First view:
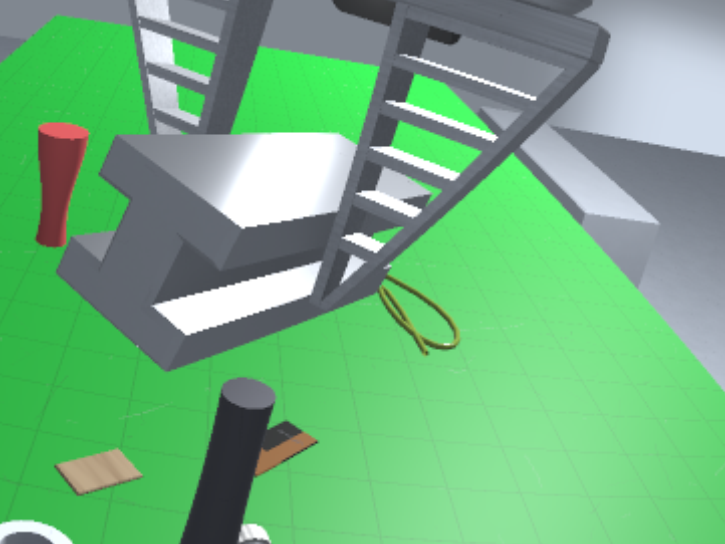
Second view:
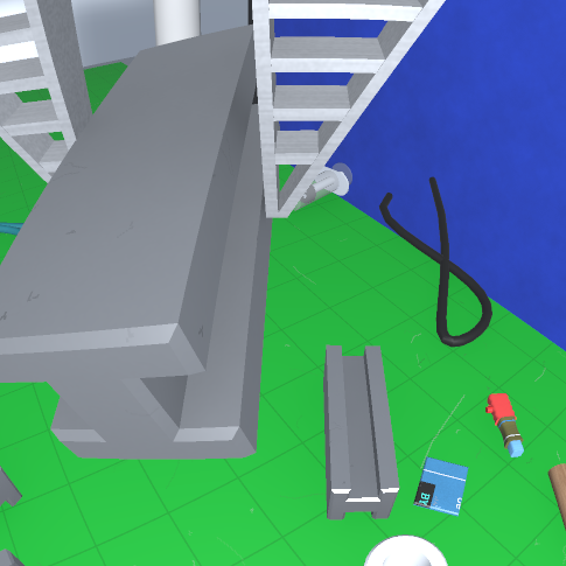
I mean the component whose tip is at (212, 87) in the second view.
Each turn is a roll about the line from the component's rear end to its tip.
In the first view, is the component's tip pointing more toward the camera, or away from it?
Toward
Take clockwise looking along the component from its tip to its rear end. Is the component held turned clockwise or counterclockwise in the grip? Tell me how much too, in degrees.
Clockwise, 10°
